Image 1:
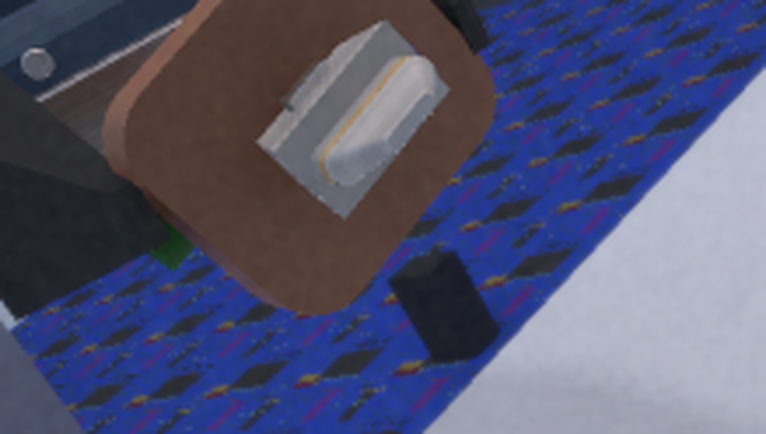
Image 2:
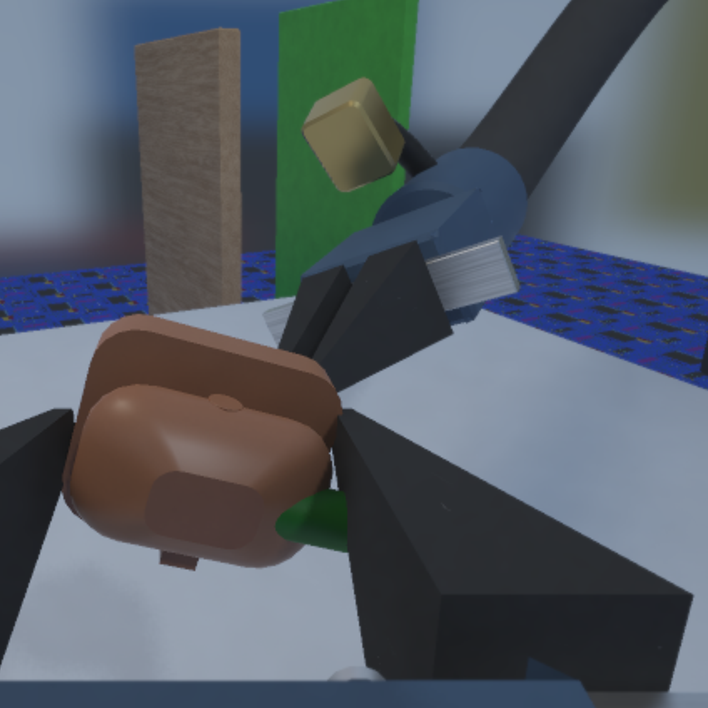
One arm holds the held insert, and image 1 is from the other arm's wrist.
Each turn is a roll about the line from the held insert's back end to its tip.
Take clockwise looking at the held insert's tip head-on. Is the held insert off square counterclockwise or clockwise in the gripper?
Counterclockwise
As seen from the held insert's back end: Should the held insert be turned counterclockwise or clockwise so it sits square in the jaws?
Counterclockwise
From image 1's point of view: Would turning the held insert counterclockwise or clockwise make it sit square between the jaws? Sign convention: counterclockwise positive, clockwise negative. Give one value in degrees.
-17
